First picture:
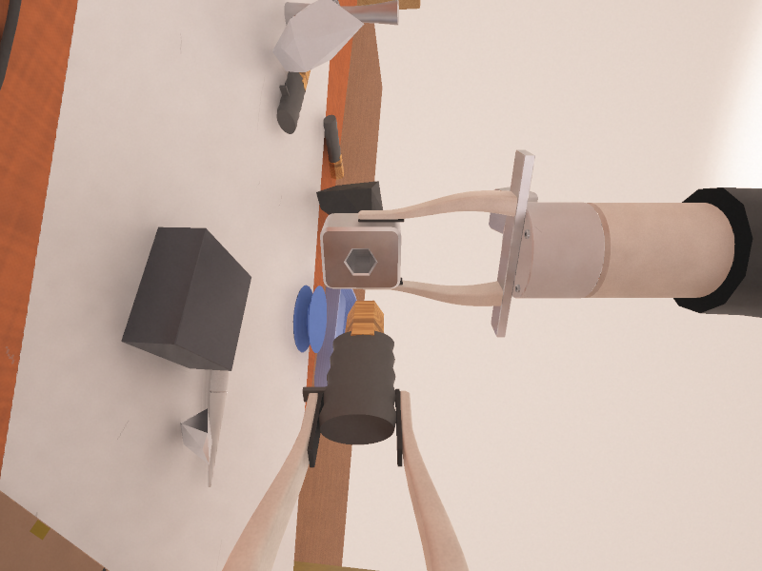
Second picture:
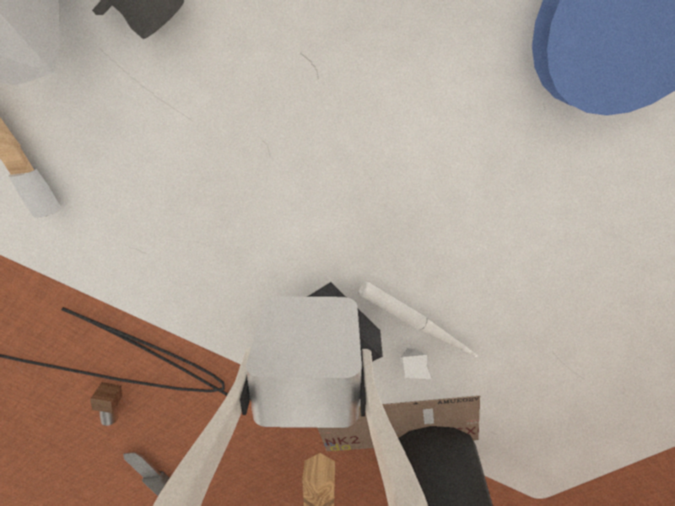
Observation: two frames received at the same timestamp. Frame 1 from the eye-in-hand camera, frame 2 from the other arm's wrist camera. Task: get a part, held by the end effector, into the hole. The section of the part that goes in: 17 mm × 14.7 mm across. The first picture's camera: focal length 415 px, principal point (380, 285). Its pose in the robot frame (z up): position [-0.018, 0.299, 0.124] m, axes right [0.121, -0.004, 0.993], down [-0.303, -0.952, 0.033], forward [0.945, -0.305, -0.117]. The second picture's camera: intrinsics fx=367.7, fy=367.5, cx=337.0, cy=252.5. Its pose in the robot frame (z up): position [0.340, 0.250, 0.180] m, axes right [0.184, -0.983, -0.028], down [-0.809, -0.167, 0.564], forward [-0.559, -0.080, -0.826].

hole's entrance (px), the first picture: (360, 262)
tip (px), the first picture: (365, 313)
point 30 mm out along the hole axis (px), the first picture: (357, 286)
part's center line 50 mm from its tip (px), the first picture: (360, 386)
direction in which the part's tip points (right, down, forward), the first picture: [0.01, -0.46, 0.89]
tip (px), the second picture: (319, 469)
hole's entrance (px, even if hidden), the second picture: (311, 380)
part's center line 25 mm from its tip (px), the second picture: (319, 499)
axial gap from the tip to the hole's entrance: 52.3 mm
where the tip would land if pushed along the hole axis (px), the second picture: (317, 390)
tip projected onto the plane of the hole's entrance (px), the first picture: (369, 266)
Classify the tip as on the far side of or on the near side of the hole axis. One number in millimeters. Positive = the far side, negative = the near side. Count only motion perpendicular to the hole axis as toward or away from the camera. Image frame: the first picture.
2.1
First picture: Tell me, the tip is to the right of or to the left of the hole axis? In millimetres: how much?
right, 5.2 mm
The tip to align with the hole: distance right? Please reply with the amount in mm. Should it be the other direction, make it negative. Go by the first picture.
-5.2
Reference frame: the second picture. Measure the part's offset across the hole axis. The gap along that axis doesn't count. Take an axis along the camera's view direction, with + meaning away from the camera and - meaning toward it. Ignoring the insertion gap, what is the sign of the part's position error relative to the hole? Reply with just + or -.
-
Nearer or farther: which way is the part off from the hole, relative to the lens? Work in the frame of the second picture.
Nearer
